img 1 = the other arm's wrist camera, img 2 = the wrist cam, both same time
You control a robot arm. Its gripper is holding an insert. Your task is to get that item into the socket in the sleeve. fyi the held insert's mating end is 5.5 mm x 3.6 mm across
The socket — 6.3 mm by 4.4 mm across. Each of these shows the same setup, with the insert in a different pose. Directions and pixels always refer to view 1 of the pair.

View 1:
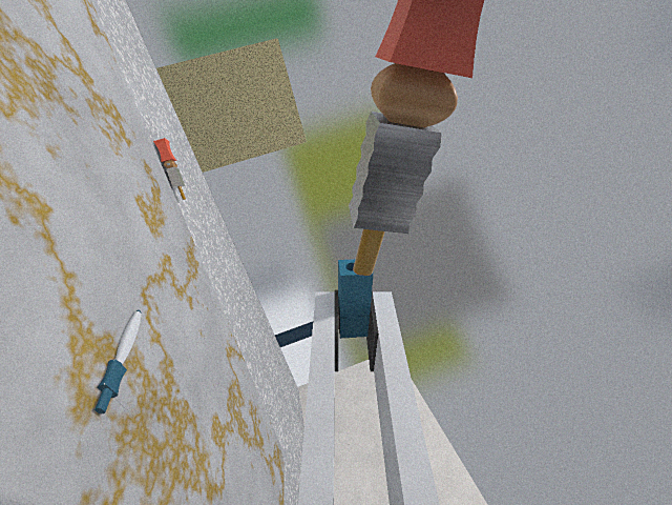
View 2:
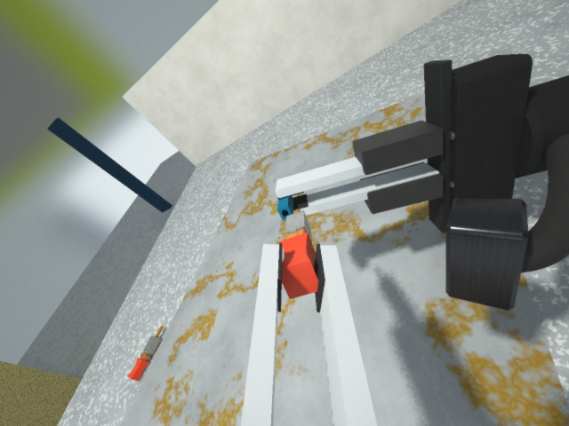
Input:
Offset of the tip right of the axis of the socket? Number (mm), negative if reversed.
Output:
2

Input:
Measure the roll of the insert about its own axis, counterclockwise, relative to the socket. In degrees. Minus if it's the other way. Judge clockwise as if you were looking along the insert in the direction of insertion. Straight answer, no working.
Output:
-1

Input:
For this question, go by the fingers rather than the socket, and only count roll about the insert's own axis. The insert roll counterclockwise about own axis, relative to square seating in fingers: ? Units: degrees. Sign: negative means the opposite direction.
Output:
22
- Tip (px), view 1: (362, 271)
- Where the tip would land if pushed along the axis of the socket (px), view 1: (361, 286)
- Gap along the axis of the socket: 6 mm

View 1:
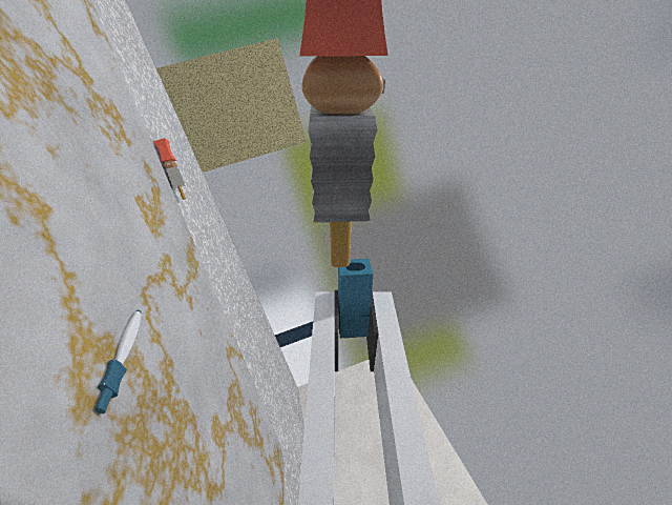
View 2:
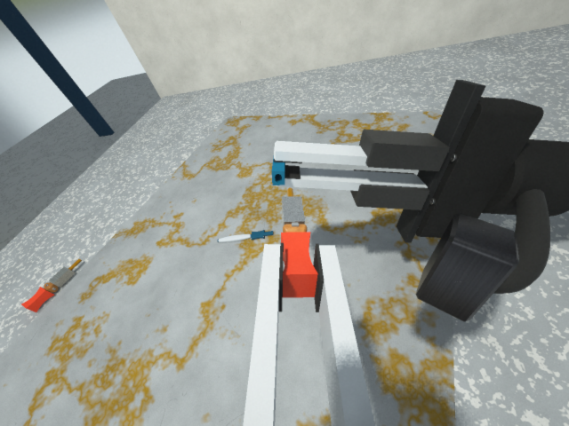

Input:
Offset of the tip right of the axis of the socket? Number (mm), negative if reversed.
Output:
-5

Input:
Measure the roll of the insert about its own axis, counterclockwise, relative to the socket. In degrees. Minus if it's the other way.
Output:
-2

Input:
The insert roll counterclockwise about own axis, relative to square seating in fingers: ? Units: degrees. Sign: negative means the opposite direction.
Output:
0
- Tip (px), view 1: (340, 263)
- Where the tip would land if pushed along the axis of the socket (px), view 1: (339, 282)
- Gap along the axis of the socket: 7 mm

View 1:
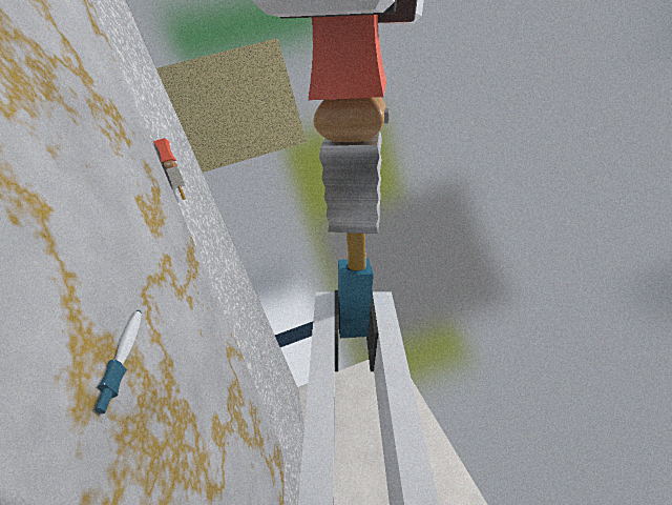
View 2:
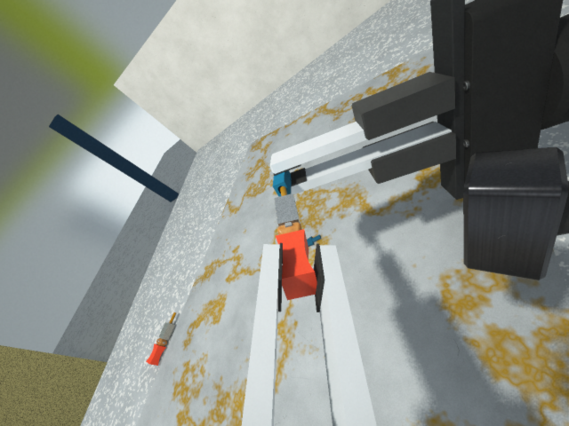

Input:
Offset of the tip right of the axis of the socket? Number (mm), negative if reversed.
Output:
1

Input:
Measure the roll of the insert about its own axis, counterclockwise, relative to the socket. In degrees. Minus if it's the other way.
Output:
-15

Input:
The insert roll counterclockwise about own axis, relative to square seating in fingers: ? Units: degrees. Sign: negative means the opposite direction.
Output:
13
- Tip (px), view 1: (356, 266)
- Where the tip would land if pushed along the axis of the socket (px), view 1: (356, 269)
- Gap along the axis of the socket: 1 mm

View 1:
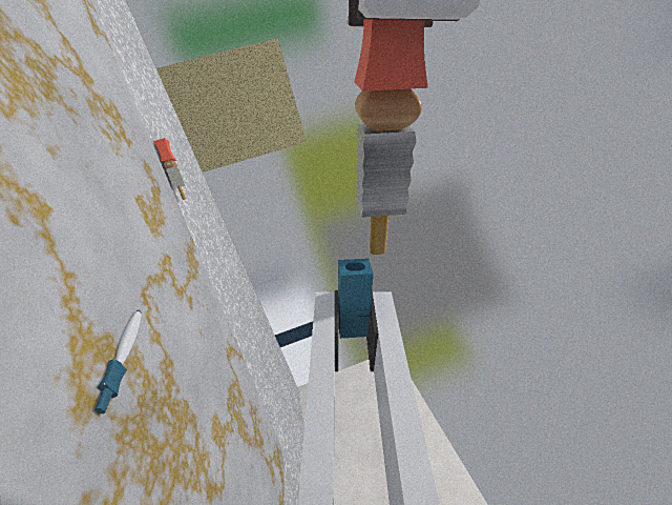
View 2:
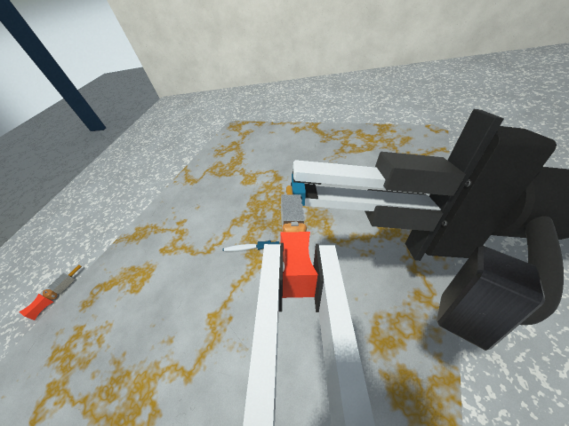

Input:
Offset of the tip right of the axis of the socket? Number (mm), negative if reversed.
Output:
7

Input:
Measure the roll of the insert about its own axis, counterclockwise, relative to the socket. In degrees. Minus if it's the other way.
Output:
0

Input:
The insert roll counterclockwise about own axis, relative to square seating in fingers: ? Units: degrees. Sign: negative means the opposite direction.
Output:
0
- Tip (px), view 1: (377, 251)
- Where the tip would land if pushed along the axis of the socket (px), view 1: (377, 253)
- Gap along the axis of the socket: 1 mm

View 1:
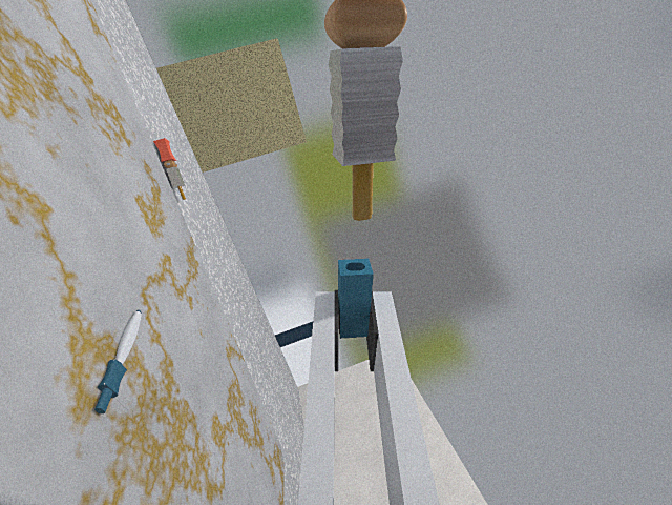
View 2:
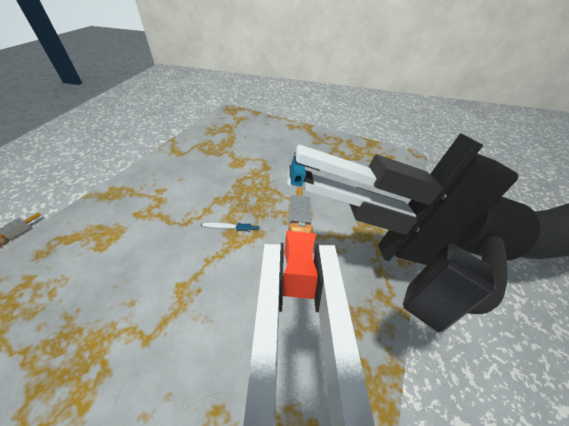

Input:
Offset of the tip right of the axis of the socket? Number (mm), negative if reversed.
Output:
1

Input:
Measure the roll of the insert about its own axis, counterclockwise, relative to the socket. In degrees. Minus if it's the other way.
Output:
8

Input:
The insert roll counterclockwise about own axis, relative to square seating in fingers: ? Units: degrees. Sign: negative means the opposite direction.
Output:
-4
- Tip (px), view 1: (362, 217)
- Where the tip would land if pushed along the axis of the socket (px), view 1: (359, 266)
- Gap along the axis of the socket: 17 mm
